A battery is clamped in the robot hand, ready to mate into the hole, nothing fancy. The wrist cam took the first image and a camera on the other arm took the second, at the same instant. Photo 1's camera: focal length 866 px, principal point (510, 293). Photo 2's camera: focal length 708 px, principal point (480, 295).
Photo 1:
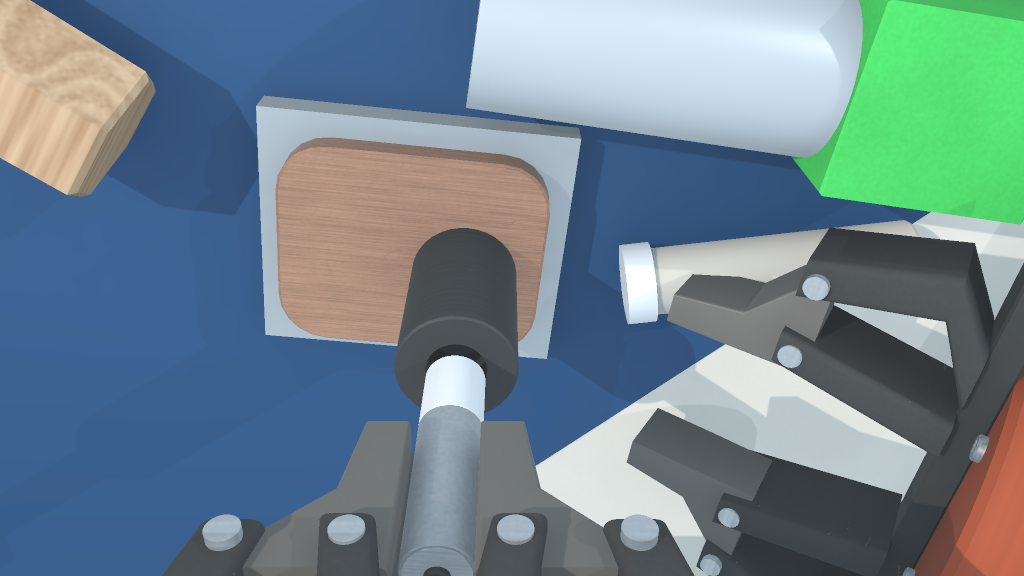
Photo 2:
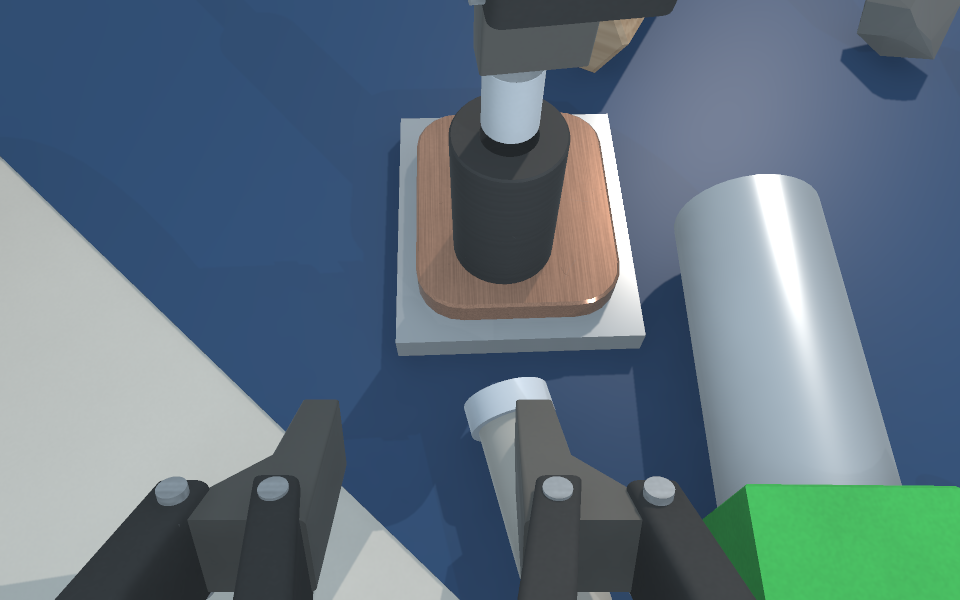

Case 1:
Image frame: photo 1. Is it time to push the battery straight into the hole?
Yes. It's lined up and straight, so slide it straight in.
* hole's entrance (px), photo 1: (456, 370)
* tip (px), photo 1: (455, 379)
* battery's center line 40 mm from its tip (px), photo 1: (439, 551)
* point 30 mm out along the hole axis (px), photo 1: (446, 488)
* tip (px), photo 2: (510, 123)
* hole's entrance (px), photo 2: (509, 133)
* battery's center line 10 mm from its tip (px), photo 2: (513, 80)
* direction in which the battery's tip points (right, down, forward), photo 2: [-0.01, 0.50, 0.86]
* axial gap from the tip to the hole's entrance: 2.6 mm
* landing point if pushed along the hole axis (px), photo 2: (509, 133)
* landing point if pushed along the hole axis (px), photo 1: (456, 370)
